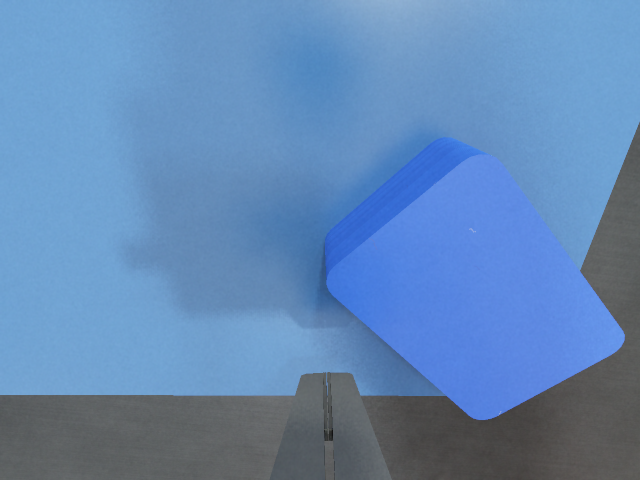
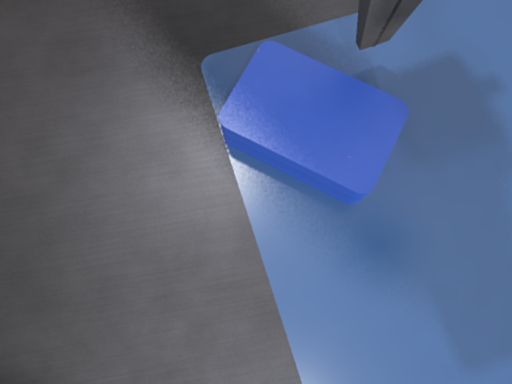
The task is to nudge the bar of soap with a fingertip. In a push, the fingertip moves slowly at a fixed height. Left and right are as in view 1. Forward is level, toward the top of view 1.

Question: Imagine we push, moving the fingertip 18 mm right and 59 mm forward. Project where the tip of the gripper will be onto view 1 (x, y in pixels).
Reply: (398, 212)

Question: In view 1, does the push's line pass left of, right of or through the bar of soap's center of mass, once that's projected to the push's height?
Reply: Left of it

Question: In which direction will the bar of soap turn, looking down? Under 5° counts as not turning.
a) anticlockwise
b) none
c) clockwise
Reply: c
